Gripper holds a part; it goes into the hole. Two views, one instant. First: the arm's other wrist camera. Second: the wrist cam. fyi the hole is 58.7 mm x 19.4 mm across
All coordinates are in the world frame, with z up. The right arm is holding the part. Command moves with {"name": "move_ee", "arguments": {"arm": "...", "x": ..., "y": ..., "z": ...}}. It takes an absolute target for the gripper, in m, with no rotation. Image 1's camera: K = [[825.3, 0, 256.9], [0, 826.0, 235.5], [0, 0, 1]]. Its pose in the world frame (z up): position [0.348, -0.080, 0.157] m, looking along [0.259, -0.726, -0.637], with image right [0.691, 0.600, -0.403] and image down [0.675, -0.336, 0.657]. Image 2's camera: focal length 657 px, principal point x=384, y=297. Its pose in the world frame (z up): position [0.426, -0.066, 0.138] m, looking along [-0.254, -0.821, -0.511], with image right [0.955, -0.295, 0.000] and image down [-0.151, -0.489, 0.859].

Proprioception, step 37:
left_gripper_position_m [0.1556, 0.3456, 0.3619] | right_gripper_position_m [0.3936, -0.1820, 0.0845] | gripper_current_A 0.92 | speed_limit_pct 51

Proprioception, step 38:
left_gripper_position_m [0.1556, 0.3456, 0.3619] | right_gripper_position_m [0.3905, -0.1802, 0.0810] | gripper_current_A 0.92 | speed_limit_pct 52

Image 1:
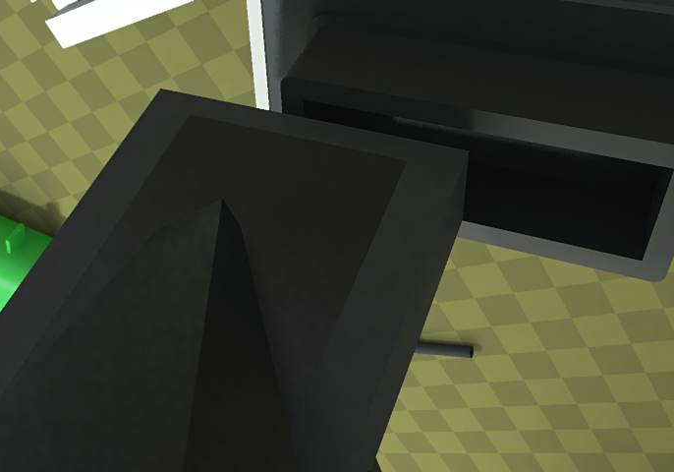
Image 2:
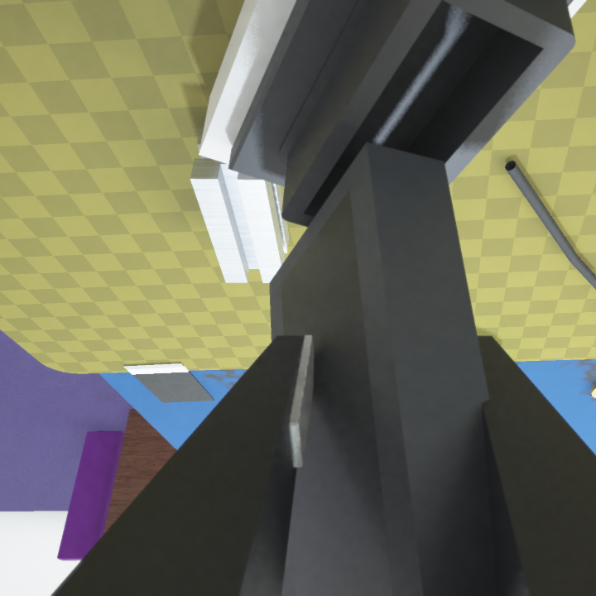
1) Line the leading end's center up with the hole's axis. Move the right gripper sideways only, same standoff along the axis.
{"name": "move_ee", "arguments": {"arm": "right", "x": 0.4100, "y": -0.1600, "z": 0.0810}}
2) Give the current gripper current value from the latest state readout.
0.92 A
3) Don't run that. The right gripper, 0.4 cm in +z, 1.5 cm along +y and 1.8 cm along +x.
{"name": "move_ee", "arguments": {"arm": "right", "x": 0.4085, "y": -0.1652, "z": 0.0850}}
